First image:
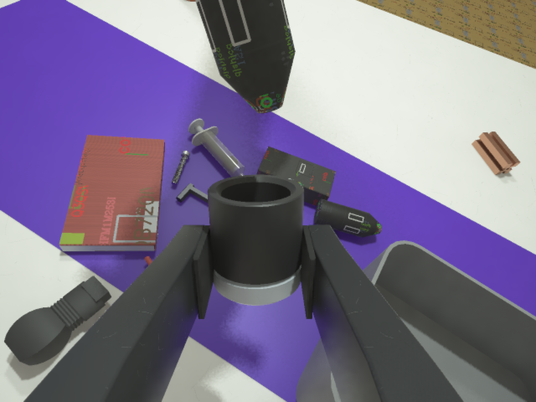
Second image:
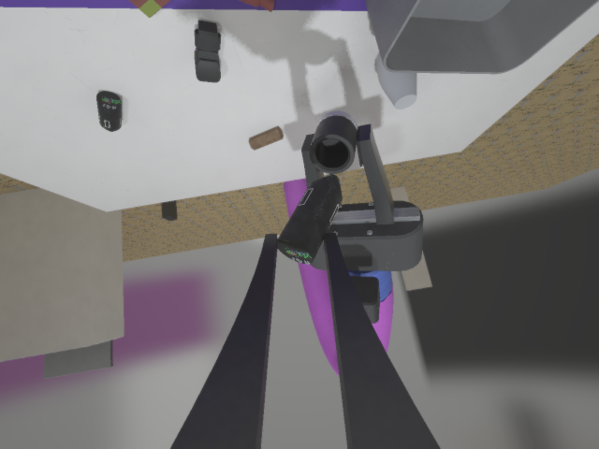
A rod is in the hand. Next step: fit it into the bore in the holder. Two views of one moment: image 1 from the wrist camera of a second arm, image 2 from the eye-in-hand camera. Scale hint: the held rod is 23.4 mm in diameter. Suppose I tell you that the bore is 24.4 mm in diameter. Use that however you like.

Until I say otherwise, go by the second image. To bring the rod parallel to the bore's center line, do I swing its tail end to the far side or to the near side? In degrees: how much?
Near side, 12°
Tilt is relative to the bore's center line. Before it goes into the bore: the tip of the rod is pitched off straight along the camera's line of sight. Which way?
Toward the lens
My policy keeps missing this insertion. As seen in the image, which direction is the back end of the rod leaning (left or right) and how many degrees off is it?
Left, 12 degrees
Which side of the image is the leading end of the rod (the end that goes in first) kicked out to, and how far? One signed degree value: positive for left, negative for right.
-12°
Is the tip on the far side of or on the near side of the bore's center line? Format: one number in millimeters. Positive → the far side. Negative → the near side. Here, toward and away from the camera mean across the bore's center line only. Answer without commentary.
-0.6
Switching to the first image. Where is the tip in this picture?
(270, 108)
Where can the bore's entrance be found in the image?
(255, 188)
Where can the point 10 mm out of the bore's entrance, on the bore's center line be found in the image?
(255, 159)
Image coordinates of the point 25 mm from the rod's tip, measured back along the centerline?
(246, 23)
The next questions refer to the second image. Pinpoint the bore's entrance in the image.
(331, 155)
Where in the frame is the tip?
(333, 178)
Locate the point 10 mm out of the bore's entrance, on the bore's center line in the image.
(329, 163)
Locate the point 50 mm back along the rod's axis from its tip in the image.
(301, 239)
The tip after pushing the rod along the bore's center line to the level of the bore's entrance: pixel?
(338, 156)
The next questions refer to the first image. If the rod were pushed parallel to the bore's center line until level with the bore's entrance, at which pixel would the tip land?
(270, 189)
